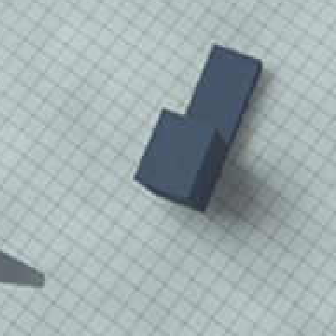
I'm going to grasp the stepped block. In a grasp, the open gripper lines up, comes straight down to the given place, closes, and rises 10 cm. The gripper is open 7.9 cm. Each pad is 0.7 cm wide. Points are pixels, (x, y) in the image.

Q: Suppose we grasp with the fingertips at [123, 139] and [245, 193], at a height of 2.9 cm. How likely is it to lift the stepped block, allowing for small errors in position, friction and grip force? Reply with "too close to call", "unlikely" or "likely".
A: likely
